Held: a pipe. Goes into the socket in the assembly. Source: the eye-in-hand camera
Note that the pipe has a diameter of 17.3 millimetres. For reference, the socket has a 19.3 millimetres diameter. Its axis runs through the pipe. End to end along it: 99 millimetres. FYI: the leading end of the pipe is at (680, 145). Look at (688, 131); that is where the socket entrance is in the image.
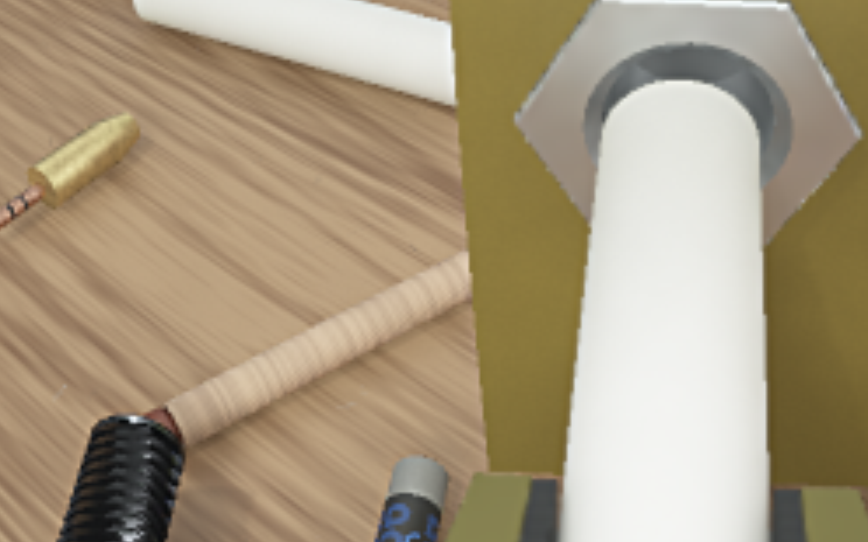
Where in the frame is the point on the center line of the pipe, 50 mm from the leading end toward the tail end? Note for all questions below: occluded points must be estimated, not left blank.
(665, 504)

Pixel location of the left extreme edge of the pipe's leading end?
(601, 142)

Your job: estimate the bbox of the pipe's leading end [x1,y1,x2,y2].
[602, 80, 758, 206]

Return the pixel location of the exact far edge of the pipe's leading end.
(677, 206)

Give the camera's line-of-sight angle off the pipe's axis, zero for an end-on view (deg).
36.7 degrees

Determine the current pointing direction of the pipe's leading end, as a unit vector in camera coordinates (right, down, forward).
[0.02, -0.68, 0.73]

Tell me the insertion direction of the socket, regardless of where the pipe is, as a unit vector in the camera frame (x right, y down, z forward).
[0.02, -0.68, 0.73]

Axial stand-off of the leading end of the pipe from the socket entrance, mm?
2.1 mm

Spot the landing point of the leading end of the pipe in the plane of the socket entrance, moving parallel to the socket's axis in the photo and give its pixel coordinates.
(680, 134)

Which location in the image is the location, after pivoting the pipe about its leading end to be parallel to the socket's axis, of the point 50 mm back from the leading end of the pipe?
(664, 504)

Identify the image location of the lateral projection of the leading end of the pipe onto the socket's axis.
(687, 142)
